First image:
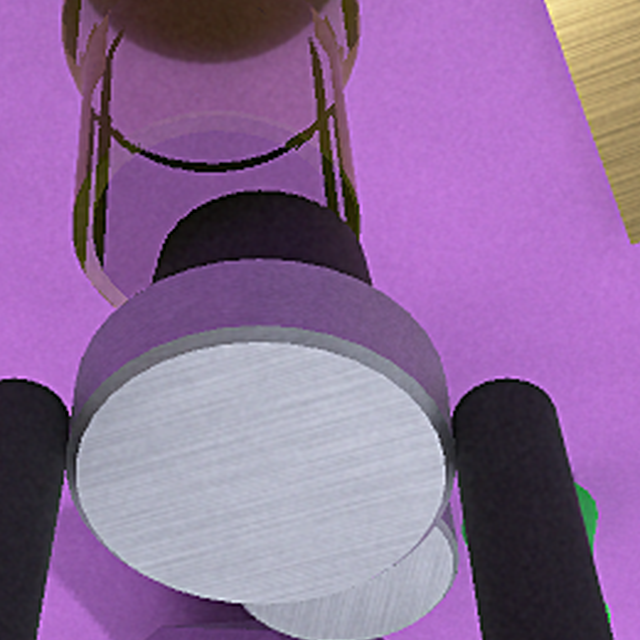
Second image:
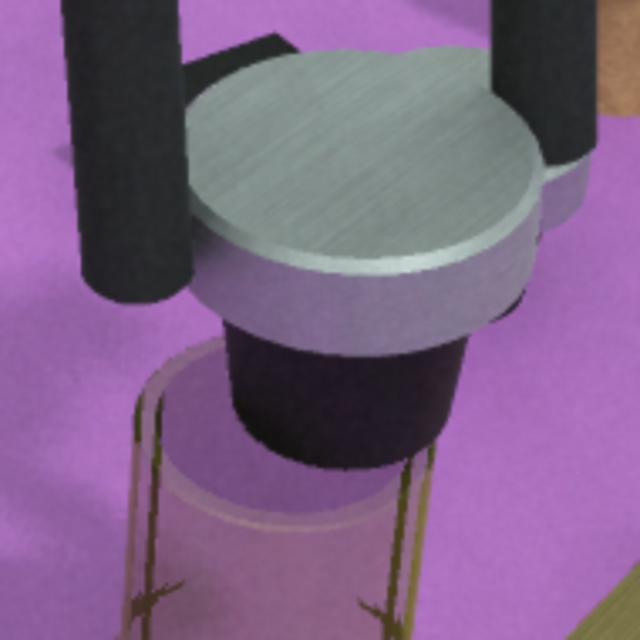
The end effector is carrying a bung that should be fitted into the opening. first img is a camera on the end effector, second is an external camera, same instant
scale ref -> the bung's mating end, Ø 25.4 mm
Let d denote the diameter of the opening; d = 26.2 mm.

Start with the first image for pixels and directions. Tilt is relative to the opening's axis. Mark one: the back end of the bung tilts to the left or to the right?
left
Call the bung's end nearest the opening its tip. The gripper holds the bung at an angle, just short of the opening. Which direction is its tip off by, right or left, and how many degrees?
Right, 2 degrees
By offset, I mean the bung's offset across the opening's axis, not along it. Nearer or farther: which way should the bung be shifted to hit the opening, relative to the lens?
Nearer
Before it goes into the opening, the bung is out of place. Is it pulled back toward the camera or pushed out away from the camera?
Pushed out
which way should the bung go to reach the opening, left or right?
left
